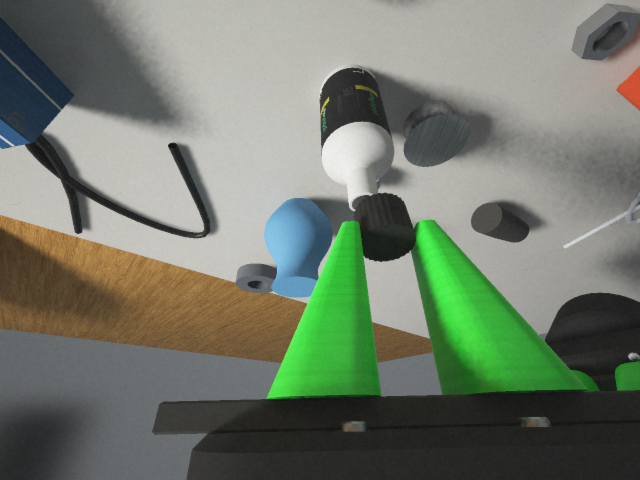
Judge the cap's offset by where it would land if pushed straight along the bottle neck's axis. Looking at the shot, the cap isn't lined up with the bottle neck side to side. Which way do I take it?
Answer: Left

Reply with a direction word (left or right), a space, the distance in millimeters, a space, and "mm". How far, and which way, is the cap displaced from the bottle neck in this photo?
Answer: right 5.2 mm

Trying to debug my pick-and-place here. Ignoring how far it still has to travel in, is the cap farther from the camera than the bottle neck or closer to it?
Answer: Closer

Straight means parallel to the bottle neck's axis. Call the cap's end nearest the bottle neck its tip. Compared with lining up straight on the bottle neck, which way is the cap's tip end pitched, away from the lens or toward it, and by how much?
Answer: Away from the lens, 8.4°
